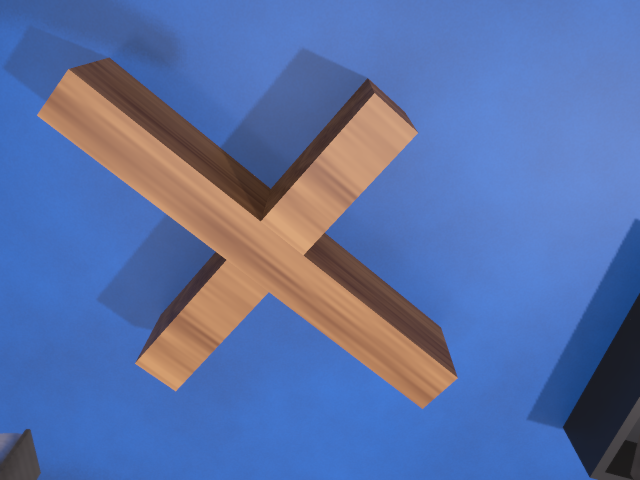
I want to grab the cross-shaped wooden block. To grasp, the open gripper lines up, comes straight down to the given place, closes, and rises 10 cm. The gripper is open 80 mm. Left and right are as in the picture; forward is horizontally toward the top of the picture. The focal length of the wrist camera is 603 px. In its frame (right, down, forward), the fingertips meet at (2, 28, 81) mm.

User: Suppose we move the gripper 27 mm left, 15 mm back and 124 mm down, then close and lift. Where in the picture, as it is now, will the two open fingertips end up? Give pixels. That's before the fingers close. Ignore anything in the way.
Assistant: (130, 226) and (369, 224)

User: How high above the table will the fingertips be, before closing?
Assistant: 12 mm

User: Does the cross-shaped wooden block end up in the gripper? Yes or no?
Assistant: Yes

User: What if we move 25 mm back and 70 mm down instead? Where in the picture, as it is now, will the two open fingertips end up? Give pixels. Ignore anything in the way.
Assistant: (175, 340) and (487, 339)

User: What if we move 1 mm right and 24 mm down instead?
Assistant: (106, 352) and (575, 352)
